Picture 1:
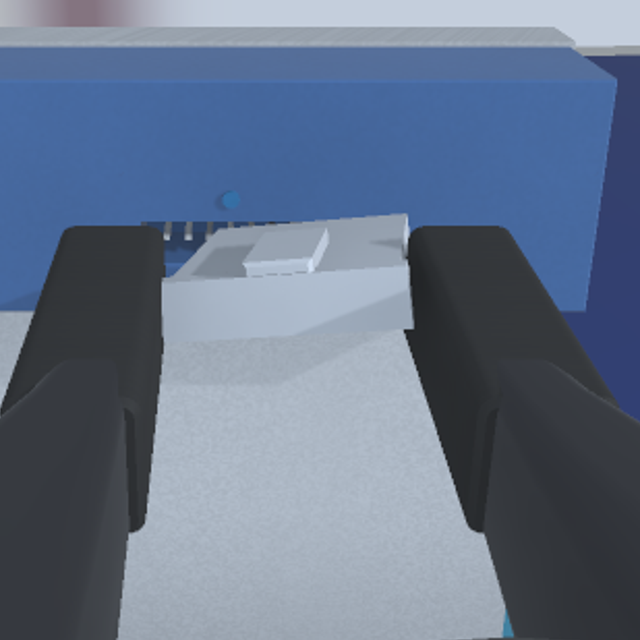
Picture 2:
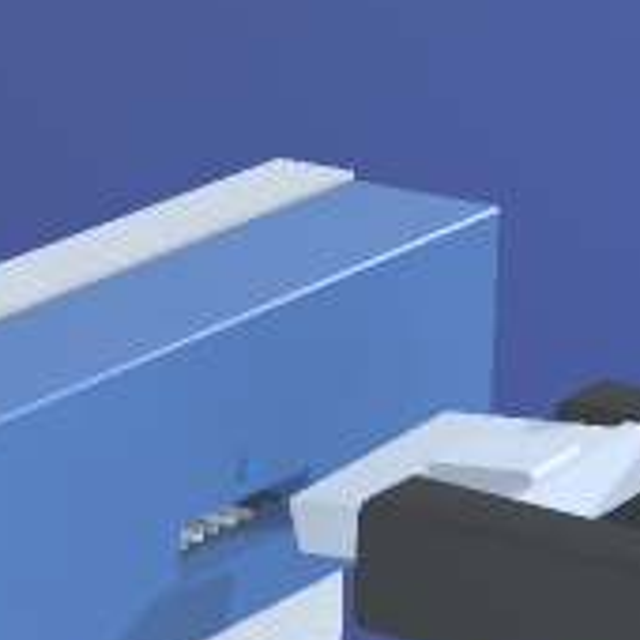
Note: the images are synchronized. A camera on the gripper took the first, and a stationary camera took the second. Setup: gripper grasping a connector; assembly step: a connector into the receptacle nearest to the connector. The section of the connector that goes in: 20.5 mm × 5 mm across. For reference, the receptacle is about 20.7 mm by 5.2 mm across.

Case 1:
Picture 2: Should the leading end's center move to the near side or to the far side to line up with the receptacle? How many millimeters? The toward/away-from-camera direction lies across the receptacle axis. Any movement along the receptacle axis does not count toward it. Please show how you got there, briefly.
Picture 2: leading end at (371, 480), receptacle at (246, 524)
Picture 1: leading end at (313, 243), receptacle at (230, 242)
Let g be the gap along the axis, d the offset away from picture 2's camera, and s the offset downward in picture 2
s ≈ -6.3 mm
In picture 2 it looks 9.8 mm out along the axis: 0.86 g + 0.52 d + 0.01 s = 9.8
In picture 1 it looks 9.0 mm across the axis (right is positive): 0.92 d - 0.4 s = 9.0
Solving: g = 7.2 mm, d = 7.0 mm
Answer: Near side, 7.0 mm

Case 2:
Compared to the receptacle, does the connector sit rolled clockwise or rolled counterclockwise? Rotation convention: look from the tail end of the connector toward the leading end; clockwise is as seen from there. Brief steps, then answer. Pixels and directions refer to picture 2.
Across its leading end, its midline runs from (365, 454) to (377, 506)
Matched to the receptacle, that would run from (368, 452) to (374, 507)
So it's rolled about 9° counterclockwise
Answer: Counterclockwise

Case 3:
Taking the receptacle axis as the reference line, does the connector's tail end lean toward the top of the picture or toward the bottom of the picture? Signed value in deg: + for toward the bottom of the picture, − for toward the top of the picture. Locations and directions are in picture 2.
-4

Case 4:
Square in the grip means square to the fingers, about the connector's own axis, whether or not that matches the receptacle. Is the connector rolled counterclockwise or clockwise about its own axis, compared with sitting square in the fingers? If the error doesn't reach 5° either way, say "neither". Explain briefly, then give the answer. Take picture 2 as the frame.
Across its leading end, its midline runs from (365, 454) to (377, 506)
Square in the fingers, that would run from (368, 452) to (375, 507)
So it's rolled about 8° counterclockwise
Answer: Counterclockwise

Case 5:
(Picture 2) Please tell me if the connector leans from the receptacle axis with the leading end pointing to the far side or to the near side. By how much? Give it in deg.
Far side, 15°

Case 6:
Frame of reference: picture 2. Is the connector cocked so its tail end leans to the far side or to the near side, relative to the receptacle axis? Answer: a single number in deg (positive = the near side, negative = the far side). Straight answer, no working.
+15

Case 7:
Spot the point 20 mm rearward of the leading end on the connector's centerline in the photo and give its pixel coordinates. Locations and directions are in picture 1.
(286, 296)

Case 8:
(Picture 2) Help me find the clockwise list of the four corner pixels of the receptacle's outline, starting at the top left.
(180, 528), (311, 465), (309, 520), (179, 586)

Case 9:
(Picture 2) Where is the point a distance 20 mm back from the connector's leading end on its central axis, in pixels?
(541, 499)

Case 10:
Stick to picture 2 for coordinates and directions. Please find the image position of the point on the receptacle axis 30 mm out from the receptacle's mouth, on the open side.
(546, 595)

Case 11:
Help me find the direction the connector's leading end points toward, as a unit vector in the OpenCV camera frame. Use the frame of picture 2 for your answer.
[-0.64, -0.11, 0.76]

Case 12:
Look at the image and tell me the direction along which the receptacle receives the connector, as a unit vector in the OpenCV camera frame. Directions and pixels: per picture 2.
[-0.80, -0.21, 0.56]

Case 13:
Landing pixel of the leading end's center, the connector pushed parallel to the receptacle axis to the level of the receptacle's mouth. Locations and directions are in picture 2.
(302, 464)

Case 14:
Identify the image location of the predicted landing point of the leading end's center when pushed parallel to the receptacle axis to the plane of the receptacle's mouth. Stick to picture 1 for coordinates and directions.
(308, 217)
